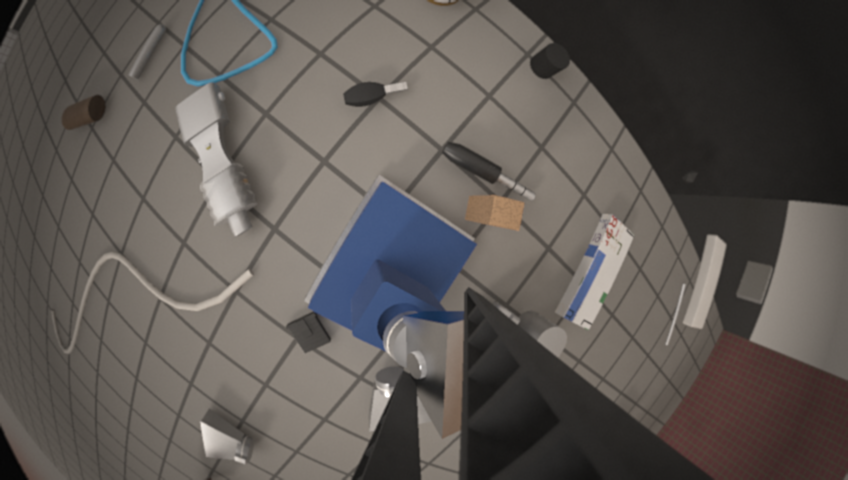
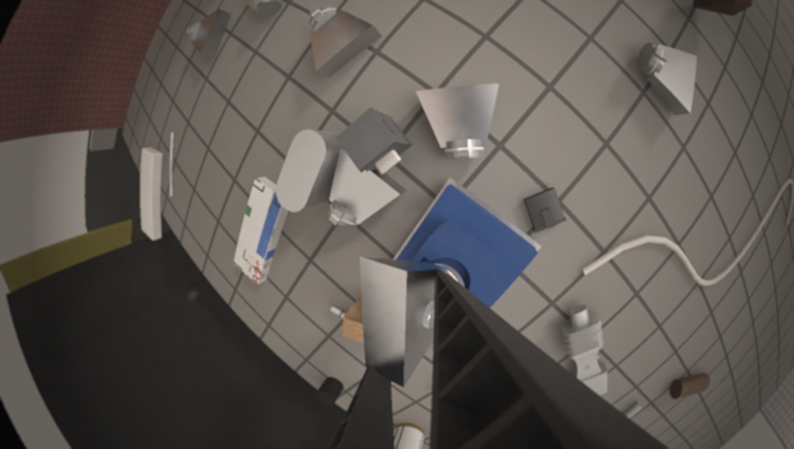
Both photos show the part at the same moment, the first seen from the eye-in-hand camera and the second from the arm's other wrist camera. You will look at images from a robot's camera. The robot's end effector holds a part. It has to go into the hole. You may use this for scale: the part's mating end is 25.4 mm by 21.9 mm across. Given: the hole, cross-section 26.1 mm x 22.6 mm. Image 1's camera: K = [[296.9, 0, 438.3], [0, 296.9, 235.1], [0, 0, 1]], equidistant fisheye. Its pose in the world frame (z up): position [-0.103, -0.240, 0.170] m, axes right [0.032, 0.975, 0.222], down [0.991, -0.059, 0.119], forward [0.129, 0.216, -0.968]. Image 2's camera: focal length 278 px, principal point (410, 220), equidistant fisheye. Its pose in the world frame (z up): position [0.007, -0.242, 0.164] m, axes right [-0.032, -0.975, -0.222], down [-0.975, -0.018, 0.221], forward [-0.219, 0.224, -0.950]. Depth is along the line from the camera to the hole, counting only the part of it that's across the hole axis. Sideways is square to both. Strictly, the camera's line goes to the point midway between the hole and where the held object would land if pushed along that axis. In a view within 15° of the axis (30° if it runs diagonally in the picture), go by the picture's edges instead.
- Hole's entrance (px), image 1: (402, 326)
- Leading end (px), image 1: (405, 334)
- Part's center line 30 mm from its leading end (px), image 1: (449, 367)
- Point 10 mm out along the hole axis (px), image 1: (406, 337)
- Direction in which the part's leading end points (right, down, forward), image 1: [-0.58, -0.13, 0.80]
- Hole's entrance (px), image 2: (445, 280)
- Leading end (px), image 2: (443, 287)
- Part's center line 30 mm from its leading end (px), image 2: (400, 316)
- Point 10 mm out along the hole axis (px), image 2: (441, 289)
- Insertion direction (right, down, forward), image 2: [0.29, -0.17, 0.94]
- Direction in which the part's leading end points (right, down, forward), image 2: [0.58, -0.16, 0.80]
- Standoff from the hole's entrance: 7.6 mm
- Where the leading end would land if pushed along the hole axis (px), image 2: (446, 280)
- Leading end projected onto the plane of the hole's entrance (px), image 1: (402, 326)
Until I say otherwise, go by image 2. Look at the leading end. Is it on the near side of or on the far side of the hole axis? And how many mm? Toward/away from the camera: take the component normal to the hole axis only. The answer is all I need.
Near side, 0.2 mm
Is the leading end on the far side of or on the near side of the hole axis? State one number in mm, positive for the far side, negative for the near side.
-0.2
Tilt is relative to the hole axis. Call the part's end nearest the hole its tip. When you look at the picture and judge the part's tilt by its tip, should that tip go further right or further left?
The tip should go further left.
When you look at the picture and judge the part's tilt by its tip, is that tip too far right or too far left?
The tip is too far right.
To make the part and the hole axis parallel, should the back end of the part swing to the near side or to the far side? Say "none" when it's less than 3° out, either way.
Near side
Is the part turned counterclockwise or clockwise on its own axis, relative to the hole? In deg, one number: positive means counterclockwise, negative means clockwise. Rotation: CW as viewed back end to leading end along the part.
32
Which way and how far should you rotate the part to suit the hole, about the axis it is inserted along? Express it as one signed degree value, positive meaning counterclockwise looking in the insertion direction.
-32°
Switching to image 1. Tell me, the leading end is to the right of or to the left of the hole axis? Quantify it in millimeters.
Left, 0.1 mm
